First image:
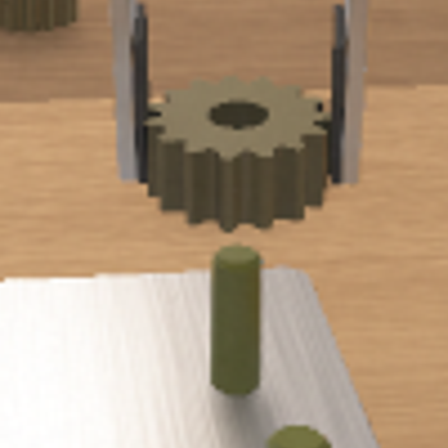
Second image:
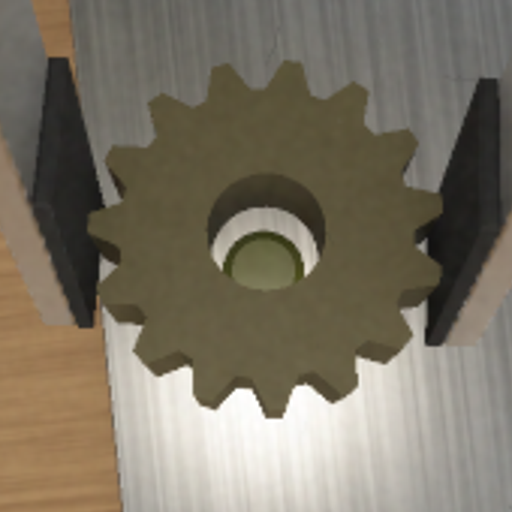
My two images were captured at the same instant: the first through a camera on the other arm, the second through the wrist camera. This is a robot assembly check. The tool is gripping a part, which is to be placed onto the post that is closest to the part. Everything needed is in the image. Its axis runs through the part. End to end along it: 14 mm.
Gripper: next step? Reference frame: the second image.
Tilt the part's tail end 5° down in the image, pivoting on its leading end. Then push it straight on.

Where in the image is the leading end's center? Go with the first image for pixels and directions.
[237, 185]

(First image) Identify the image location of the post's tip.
[237, 253]

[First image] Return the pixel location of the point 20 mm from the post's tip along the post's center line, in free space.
[238, 150]

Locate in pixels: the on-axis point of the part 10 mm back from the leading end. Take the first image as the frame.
[238, 135]

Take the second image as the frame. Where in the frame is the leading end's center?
[264, 258]

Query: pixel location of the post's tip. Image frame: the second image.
[263, 270]

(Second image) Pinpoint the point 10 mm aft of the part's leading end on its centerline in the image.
[265, 239]

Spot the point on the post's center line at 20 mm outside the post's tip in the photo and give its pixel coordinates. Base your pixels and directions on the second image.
[263, 253]

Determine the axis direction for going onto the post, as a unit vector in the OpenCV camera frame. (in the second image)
[0.02, 0.06, 1.00]

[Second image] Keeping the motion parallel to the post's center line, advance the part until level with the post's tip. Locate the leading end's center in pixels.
[264, 269]

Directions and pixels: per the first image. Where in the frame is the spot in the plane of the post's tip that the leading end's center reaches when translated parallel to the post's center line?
[236, 253]
